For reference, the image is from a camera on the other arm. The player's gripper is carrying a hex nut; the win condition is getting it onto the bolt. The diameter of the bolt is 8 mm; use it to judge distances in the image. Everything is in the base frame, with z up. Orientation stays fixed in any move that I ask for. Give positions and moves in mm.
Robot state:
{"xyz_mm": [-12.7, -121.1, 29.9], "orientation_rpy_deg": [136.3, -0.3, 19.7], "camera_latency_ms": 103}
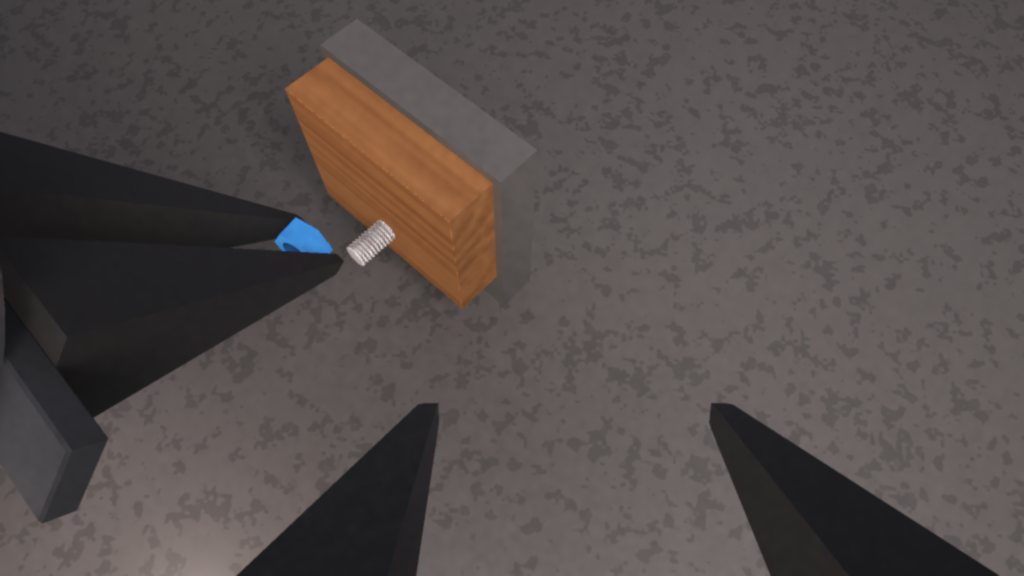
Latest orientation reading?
[136.3, -0.3, 19.7]
